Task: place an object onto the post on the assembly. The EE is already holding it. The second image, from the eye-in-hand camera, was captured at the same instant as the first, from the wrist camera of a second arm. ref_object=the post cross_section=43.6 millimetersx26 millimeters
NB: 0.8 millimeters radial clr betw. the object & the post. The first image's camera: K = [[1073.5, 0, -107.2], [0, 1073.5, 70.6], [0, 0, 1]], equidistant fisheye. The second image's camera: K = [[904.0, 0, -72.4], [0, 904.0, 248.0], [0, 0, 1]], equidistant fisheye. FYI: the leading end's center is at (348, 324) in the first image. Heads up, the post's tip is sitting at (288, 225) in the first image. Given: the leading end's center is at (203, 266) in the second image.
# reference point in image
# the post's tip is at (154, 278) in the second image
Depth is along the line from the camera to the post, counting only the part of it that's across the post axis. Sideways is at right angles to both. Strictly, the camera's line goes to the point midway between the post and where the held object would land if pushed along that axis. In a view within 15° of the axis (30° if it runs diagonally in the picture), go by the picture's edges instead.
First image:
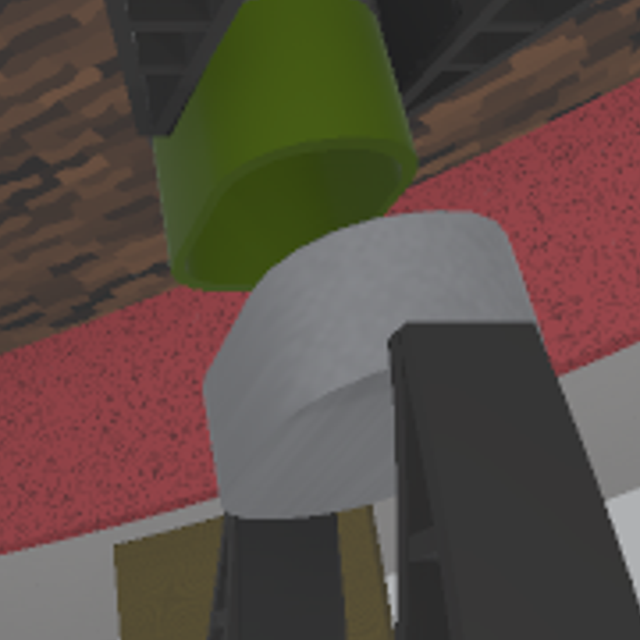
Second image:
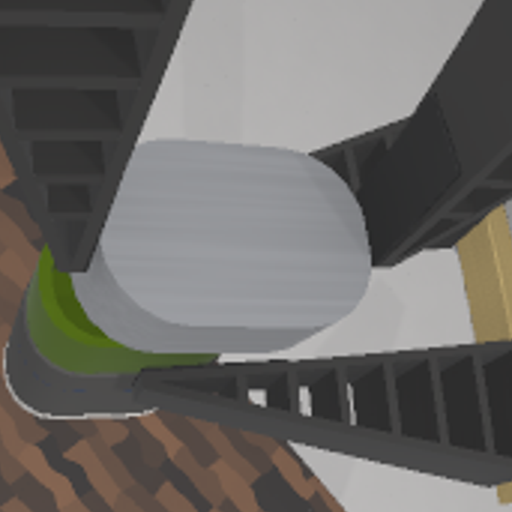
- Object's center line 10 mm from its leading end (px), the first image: (367, 402)
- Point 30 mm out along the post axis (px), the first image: (327, 457)
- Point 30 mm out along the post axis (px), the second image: (199, 214)
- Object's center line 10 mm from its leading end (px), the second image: (228, 245)
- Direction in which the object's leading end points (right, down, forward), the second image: [-0.13, 0.35, 0.93]
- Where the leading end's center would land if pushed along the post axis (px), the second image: (179, 294)
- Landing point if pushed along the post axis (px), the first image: (324, 207)
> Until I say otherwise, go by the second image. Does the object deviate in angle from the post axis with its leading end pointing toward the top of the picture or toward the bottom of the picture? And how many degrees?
0°
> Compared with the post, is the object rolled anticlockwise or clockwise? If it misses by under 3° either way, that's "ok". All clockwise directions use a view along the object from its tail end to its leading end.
ok
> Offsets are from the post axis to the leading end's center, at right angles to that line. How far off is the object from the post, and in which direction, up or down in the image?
3.2 mm down
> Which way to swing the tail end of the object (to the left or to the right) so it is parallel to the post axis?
Left
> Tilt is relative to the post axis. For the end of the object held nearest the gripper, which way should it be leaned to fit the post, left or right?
left
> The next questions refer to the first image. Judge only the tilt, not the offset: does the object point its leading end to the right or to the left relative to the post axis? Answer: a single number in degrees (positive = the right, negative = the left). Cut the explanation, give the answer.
-3
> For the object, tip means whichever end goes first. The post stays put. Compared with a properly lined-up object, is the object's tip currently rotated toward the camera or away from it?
The tip is rotated 6° away from the camera.
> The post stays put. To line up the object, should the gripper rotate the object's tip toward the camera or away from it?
Rotate the tip 6° toward the camera.
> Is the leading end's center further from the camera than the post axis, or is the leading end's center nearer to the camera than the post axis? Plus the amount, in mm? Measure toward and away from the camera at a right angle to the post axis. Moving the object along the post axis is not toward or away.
2.9 mm nearer
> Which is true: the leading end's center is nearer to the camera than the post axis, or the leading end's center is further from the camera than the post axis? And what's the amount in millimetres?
2.9 mm nearer
